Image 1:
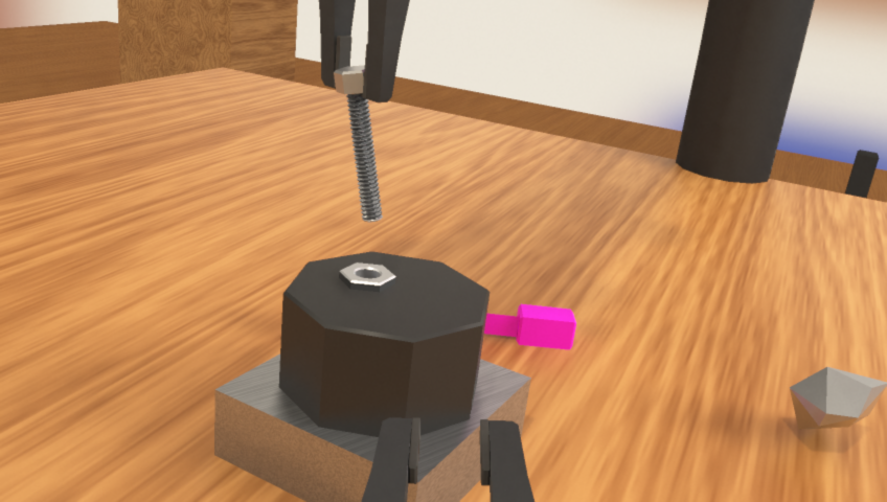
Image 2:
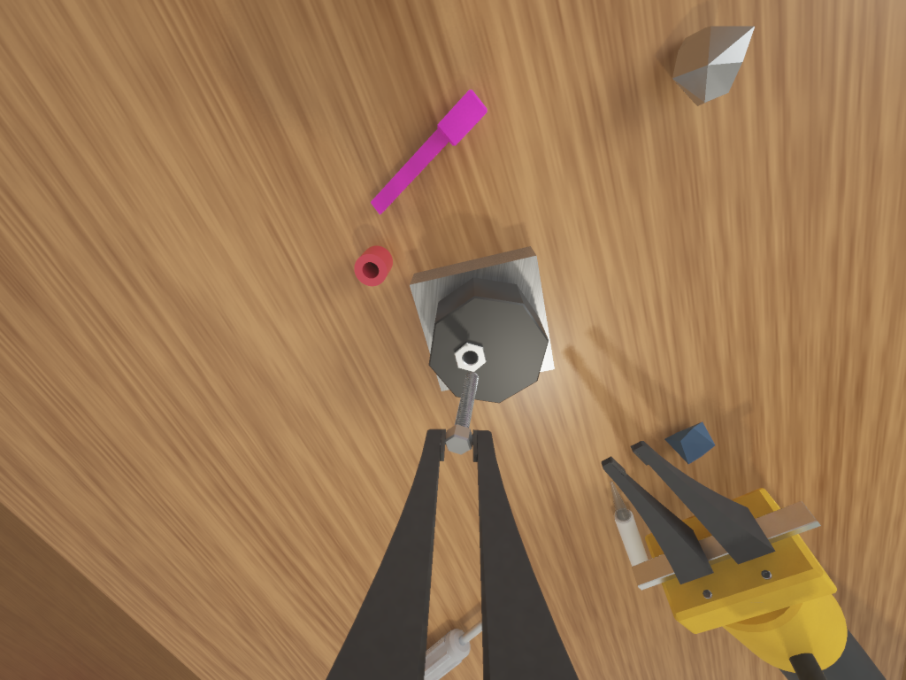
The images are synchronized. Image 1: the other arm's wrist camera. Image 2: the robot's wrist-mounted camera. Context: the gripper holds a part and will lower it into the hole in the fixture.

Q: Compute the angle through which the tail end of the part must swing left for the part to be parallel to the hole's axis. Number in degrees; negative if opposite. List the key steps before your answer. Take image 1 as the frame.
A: Leading end at (372, 218)
30 mm back along its center line: (359, 113)
If it were straight, that would be at (381, 113)
The difference has a component of 22.0 px left
At about 3.75 px/mm, that's 22.0 / 3.75 = 5.9 mm
Its tail end leans asin(5.9 / 30) = 11° that way, so its leading end points right
=> -11

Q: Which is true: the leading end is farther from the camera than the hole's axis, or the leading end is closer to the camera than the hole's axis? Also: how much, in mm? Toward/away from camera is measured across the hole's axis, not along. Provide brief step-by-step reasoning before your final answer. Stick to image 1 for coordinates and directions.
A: Image 1: leading end at (372, 218), hole at (367, 272)
Image 2: leading end at (472, 376), hole at (470, 358)
Let g be the gap along the axis, d the offset away from image 1's camera, and s the offset to the right in image 1
s ≈ 0.0 mm
In image 1 it looks 15.2 mm out along the axis: 0.92 g + 0.39 d = 15.2
In image 2 it looks 8.4 mm out along the axis: 0.46 g - 0.63 d - 0.62 s = 8.4
Solving: g = 16.9 mm, d = -1.0 mm
=> closer, 1.0 mm
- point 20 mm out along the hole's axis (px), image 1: (373, 207)
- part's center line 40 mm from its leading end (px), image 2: (458, 441)
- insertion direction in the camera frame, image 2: [0.02, -0.44, 0.90]
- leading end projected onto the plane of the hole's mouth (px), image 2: (471, 359)
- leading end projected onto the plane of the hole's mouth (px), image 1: (367, 274)
